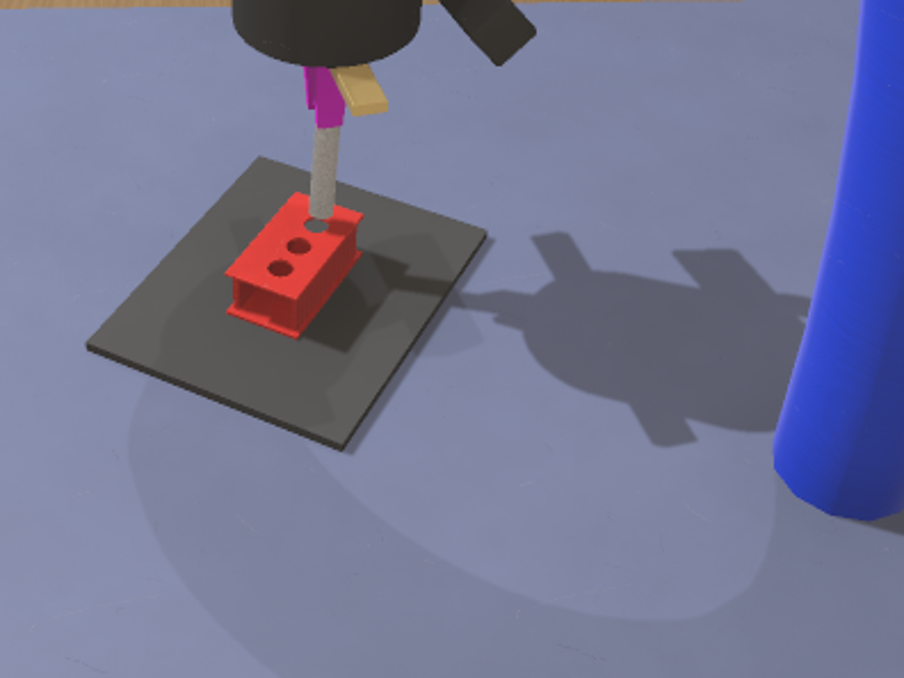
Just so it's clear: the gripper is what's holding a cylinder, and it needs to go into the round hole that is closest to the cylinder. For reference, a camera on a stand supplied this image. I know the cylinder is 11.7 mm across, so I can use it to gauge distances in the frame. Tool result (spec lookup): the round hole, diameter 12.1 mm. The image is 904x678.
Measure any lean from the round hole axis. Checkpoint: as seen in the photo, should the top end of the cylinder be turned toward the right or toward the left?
left
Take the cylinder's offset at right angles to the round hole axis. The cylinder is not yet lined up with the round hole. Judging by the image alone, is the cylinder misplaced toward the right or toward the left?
Toward the right
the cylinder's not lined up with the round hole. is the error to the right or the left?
to the right
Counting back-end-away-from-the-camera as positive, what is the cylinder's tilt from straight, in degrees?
6 degrees
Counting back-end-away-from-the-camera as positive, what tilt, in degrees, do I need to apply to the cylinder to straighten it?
-6 degrees
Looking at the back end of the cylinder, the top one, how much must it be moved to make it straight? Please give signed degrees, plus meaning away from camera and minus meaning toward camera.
-6°
